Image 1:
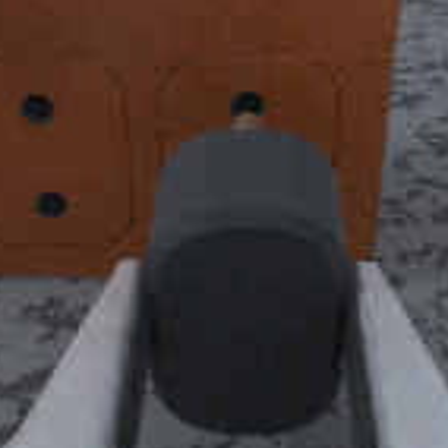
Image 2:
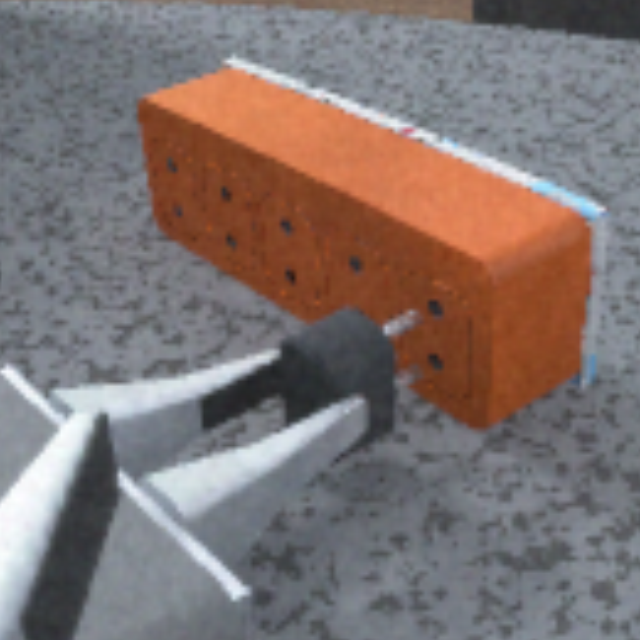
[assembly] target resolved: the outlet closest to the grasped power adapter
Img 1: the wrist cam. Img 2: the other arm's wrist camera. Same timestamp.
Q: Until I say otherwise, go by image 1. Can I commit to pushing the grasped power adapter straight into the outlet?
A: Yes. It's lined up and straight, so slide it straight in.
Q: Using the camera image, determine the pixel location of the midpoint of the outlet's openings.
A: (247, 158)
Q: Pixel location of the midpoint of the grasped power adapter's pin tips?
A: (247, 175)
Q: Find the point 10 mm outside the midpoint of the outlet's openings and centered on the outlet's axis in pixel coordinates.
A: (247, 188)
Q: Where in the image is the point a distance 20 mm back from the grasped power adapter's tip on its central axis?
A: (246, 243)
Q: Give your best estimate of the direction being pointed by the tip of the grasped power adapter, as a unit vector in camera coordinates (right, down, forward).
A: [0.09, -0.60, 0.79]
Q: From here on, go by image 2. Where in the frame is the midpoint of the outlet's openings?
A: (435, 336)
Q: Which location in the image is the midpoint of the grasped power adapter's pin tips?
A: (419, 343)
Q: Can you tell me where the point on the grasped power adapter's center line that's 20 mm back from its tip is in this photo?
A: (367, 371)
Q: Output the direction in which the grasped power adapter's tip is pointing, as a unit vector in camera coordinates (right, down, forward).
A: [0.78, -0.43, 0.45]
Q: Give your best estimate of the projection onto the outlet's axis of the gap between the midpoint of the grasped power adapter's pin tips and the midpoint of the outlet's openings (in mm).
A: 6.4
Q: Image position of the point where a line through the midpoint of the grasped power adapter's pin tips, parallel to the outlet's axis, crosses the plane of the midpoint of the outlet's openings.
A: (435, 335)
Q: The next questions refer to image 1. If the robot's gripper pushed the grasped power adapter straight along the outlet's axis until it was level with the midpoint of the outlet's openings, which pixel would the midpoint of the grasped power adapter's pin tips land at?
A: (247, 156)
